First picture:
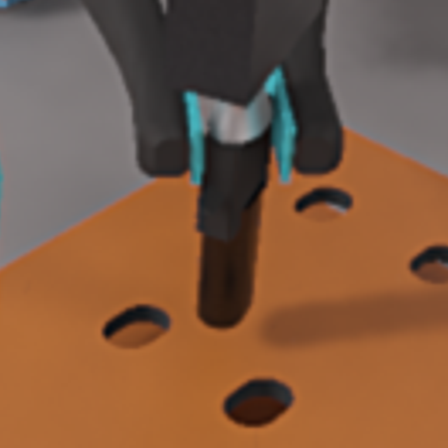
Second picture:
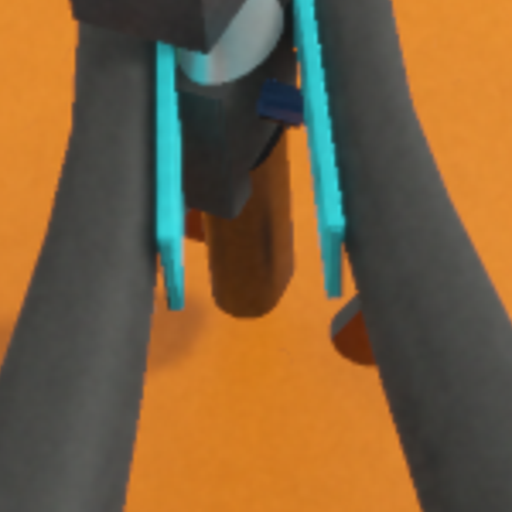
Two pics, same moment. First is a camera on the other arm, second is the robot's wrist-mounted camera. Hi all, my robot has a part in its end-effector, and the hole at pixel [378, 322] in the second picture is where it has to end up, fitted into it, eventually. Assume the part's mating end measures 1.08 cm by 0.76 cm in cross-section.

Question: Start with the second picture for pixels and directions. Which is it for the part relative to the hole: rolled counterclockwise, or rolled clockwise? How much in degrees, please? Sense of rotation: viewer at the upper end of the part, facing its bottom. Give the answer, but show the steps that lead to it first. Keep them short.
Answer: Across its bottom, its midline runs from [223, 271] to [284, 291]
Matched to the hole, that would run from [230, 264] to [278, 299]
So it's rolled about 19° counterclockwise
So: 19 degrees counterclockwise

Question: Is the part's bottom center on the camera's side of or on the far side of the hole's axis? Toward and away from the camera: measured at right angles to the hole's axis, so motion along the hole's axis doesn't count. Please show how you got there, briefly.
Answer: The second picture: bottom at [254, 281], hole at [378, 322]
The first picture: bottom at [224, 308], hole at [137, 326]
Let g be the gap along the axis, d the offset away from the second picture's camera, and s the offset to the right in the second picture
s ≈ -13.4 mm
In the second picture it looks 3.5 mm out along the axis: 0.57 g + 0.82 d + 0.07 s = 3.5
In the first picture it looks 2.9 mm out along the axis: 0.77 g - 0.63 d + 0.01 s = 2.9
Solving: g = 5.3 mm, d = 1.7 mm
So: Far side

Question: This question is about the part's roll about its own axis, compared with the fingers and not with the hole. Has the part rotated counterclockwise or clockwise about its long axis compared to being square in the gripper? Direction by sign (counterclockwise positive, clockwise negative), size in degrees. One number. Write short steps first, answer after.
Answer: Across its bottom, its midline runs from [223, 271] to [284, 291]
Square in the fingers, that would run from [220, 284] to [287, 278]
So it's rolled about 28° clockwise
So: -28

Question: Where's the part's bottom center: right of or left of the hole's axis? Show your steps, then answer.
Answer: Bottom at [254, 281], hole at [378, 322]
Gap along the axis ≈ 5.3 mm
Pushed straight in, it lands at [256, 310]
Its miss has a component of 122.4 px left
Scale that way ≈ 9.16 px/mm
Offset = 122.4 / 9.16 = 13.4 mm
So: Left

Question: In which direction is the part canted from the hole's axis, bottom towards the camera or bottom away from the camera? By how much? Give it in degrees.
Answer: 2 degrees towards

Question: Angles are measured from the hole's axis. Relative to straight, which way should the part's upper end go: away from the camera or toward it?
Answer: Its upper end should go toward the camera.
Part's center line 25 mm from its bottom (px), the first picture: [235, 174]
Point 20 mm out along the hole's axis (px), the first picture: [139, 221]
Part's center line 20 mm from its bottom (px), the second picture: [242, 151]
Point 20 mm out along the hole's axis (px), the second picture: [383, 203]
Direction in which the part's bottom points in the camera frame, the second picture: [0.06, 0.74, 0.67]
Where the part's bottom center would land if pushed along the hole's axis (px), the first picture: [222, 335]
